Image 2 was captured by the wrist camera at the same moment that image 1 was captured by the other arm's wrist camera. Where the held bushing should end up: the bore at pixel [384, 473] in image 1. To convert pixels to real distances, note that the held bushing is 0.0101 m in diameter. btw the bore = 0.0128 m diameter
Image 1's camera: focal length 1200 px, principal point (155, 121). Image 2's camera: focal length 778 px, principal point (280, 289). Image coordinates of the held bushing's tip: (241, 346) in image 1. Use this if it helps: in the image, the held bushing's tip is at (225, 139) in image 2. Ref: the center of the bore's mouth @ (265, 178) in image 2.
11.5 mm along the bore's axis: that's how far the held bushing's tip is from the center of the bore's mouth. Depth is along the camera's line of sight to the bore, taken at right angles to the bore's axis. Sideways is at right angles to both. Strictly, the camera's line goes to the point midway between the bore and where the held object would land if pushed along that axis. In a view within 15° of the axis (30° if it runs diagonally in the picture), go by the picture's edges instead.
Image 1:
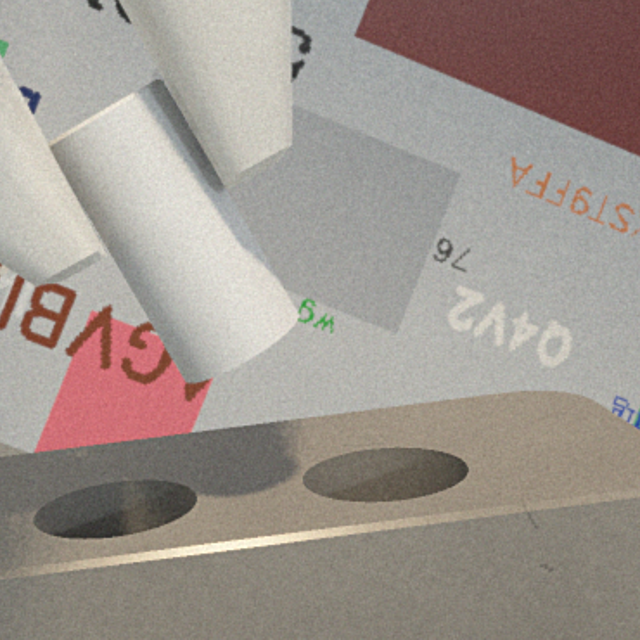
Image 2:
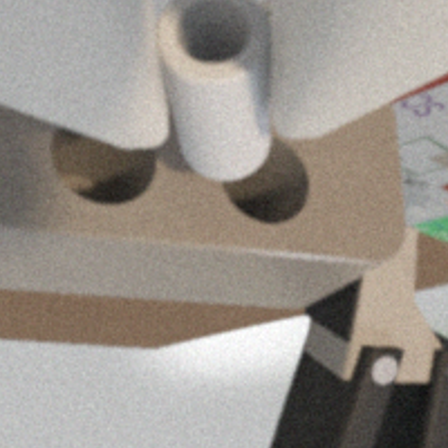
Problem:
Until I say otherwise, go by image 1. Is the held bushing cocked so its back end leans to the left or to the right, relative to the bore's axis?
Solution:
left
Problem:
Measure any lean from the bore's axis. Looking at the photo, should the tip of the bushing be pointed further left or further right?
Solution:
It should be pointed further left.
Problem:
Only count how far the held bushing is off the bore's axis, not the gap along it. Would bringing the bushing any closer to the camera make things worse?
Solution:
Yes
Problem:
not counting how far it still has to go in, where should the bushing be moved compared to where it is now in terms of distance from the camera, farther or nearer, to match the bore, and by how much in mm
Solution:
farther, 2.5 mm
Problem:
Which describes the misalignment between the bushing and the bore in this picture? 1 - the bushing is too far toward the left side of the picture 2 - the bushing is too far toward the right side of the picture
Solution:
1
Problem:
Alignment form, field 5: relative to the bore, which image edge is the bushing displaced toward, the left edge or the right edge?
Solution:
Left edge
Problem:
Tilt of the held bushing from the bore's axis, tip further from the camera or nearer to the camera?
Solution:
further
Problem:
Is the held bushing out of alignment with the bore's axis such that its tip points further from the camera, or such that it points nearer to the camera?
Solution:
further
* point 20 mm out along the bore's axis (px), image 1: (353, 217)
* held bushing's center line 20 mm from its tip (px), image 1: (109, 119)
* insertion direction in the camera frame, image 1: [0.12, 0.99, 0.02]
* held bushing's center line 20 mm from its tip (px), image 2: (213, 36)
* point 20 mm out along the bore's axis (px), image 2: (338, 107)
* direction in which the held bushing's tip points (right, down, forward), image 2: [-0.02, 0.27, 0.96]
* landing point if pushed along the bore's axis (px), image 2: (193, 178)
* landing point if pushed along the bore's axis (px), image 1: (259, 495)
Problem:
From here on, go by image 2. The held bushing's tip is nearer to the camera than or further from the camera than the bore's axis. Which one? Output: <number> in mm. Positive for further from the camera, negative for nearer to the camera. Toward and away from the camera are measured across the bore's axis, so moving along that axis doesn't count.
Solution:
-7.4
